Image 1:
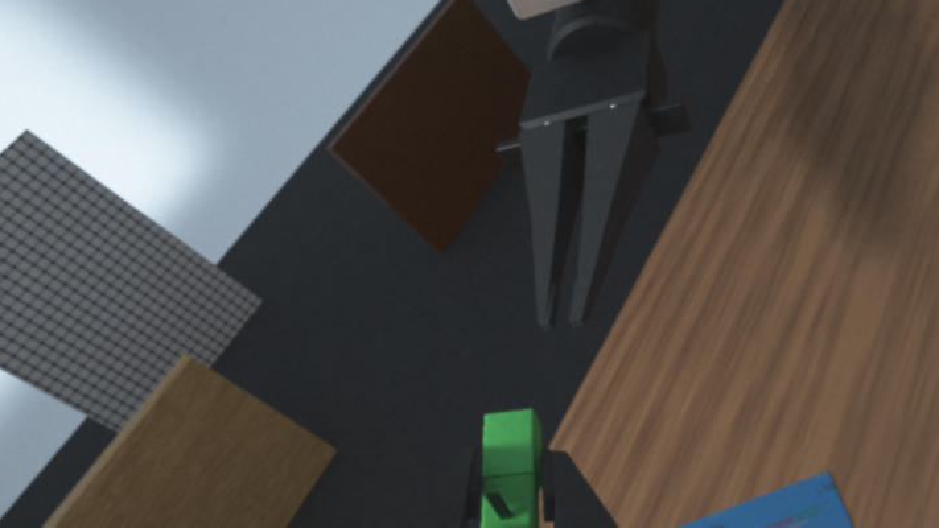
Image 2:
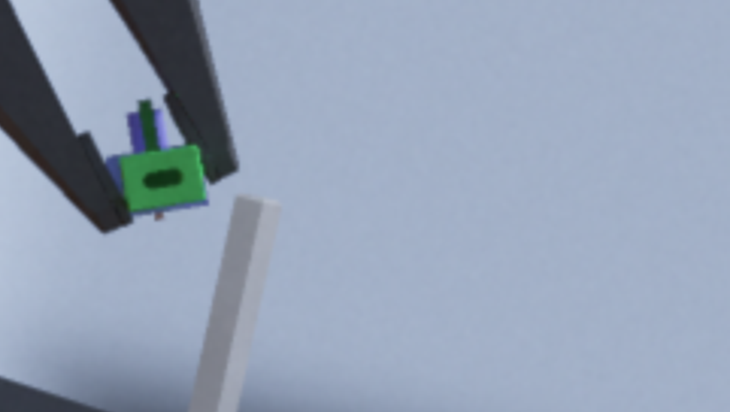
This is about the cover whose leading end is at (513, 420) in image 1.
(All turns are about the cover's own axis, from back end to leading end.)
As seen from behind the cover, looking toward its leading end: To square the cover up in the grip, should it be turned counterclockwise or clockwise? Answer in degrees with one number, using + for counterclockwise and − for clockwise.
-16
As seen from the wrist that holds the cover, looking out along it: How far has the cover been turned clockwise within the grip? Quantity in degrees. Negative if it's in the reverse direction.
-16
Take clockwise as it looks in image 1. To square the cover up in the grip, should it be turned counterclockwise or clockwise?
Clockwise
